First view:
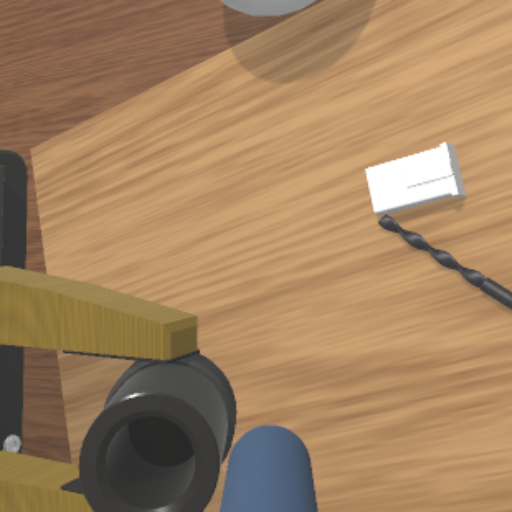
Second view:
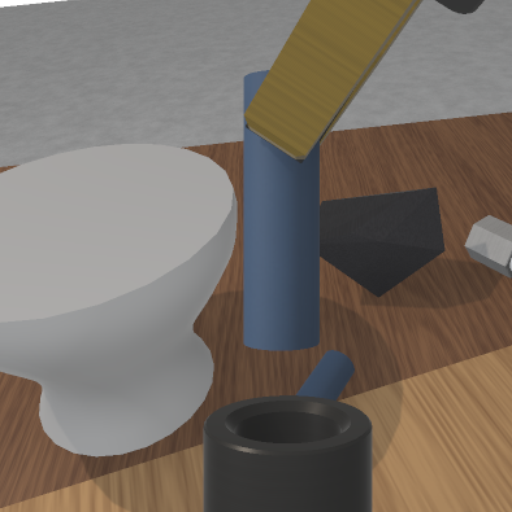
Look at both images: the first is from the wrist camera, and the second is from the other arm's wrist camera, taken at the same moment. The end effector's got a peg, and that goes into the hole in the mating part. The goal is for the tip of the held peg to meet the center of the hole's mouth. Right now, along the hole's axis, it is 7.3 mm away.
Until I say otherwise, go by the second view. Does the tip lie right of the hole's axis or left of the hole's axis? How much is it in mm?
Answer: left, 1 mm
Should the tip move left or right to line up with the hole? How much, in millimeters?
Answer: right, 1 mm
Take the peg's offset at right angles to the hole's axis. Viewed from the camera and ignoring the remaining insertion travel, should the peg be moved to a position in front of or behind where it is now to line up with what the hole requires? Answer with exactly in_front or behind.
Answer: in_front
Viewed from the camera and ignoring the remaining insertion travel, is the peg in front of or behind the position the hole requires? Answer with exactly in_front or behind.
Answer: behind
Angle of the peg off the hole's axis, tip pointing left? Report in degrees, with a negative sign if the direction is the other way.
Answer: 0
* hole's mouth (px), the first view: [149, 465]
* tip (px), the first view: [269, 468]
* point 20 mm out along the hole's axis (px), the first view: [128, 509]
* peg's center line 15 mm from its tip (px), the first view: [269, 502]
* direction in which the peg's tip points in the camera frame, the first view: [-0.02, 0.11, 0.99]
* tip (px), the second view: [281, 342]
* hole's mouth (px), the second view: [287, 419]
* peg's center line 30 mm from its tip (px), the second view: [281, 186]
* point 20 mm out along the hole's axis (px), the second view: [288, 290]
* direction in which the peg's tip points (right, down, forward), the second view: [0.00, 1.00, -0.02]
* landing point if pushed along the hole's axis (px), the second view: [281, 380]
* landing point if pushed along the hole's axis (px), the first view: [269, 454]
